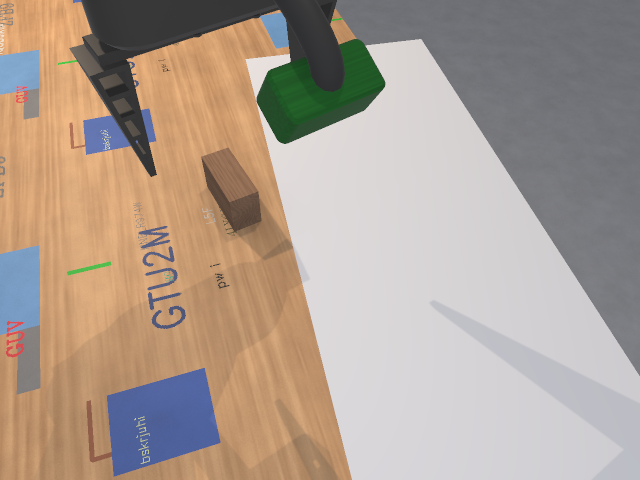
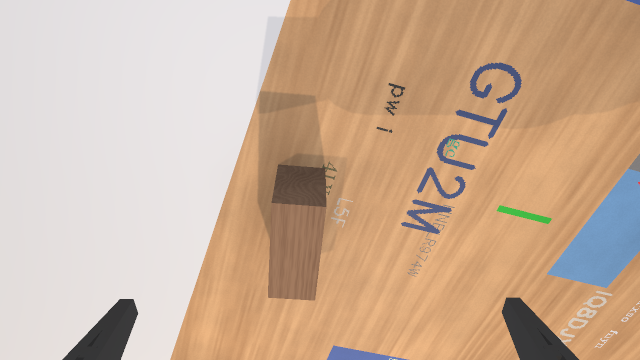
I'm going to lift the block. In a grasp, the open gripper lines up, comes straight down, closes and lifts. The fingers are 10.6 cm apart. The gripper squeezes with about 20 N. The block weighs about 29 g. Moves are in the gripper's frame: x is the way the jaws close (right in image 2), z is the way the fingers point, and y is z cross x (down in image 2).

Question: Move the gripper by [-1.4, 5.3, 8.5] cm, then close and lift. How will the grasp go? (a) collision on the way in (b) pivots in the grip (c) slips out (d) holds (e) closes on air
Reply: d
